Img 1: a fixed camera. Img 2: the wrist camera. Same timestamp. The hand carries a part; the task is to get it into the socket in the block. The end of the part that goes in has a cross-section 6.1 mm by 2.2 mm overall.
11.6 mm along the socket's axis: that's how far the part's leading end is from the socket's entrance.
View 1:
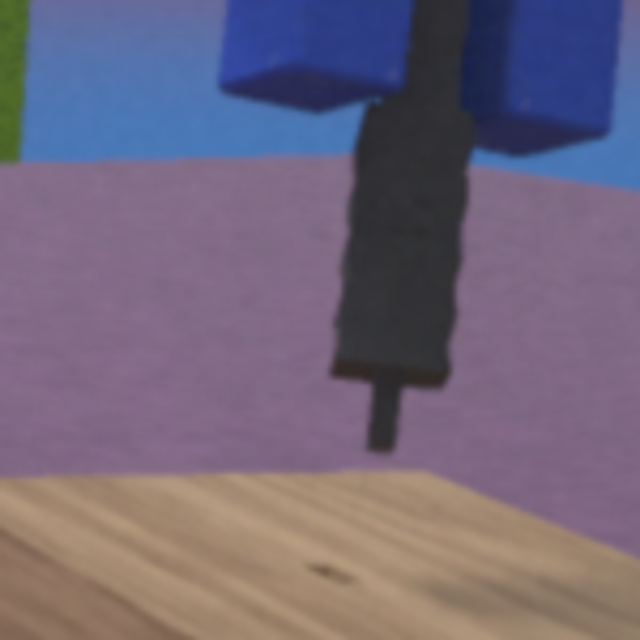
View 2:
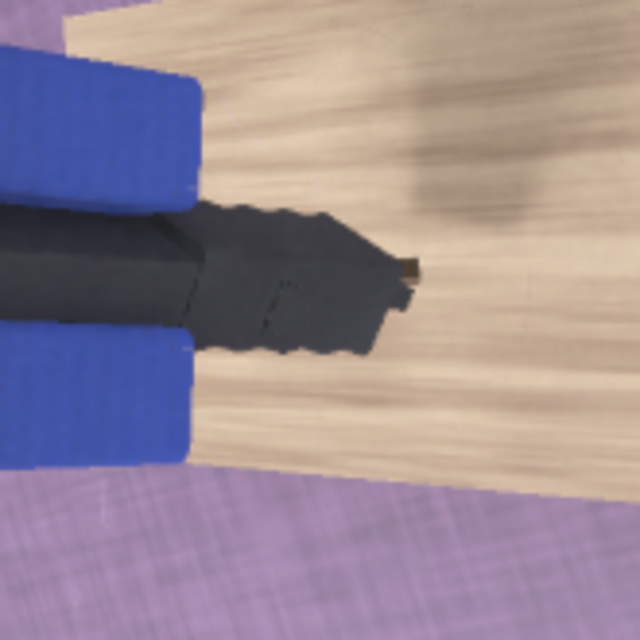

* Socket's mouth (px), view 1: (333, 573)
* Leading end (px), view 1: (380, 449)
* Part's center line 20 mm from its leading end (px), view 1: (406, 205)
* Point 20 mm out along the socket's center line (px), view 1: (350, 333)
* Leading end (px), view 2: (389, 285)
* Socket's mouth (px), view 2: (389, 271)
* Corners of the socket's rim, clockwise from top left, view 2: (359, 258), (419, 257), (421, 284), (361, 285)
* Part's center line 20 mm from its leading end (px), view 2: (221, 274)
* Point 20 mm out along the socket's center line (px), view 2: (281, 298)
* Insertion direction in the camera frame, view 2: [0.63, -0.11, 0.77]
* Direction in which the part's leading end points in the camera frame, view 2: [0.81, 0.06, 0.59]
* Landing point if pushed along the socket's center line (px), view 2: (447, 270)
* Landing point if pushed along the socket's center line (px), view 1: (370, 591)
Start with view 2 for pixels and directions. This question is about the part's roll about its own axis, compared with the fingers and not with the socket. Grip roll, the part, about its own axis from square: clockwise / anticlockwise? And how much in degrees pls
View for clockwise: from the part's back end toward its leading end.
26.5° clockwise
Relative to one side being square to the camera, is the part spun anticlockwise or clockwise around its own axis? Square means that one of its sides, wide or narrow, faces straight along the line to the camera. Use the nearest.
Clockwise
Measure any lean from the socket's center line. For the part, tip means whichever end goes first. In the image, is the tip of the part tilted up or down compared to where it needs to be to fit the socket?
down
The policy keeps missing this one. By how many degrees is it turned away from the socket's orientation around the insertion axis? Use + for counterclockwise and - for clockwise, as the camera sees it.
-26.5°
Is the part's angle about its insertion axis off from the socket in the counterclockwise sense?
No.
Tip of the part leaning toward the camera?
Yes
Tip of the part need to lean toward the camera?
No
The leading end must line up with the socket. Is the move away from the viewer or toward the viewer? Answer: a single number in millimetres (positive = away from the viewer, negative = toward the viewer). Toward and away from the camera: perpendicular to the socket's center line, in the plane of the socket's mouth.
+6.1
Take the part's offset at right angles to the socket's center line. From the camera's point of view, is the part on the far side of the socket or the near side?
The near side
